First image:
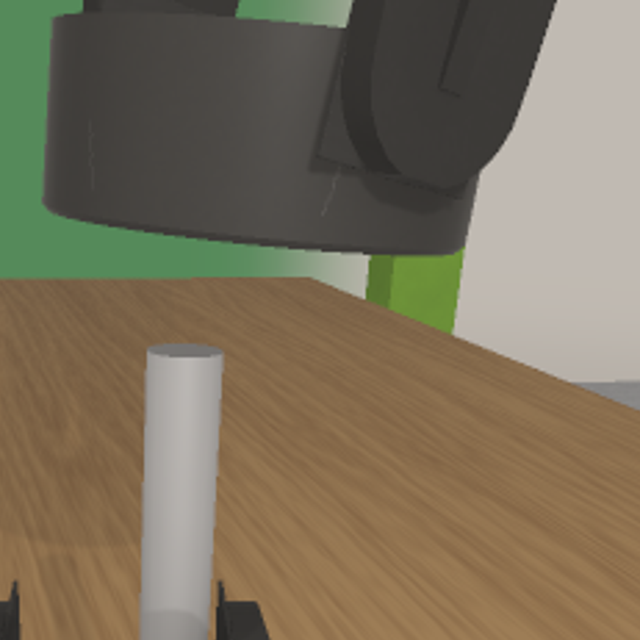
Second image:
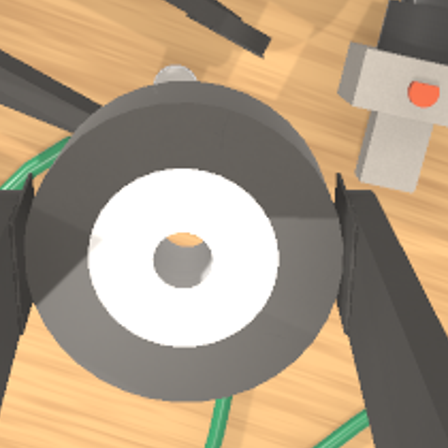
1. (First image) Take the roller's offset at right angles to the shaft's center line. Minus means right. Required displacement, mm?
7.2 mm
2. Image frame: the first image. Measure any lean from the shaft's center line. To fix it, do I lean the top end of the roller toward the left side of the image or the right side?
Left side
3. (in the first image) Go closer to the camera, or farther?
Closer.
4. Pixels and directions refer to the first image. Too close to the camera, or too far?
Too far.
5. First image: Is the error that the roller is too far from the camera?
Yes
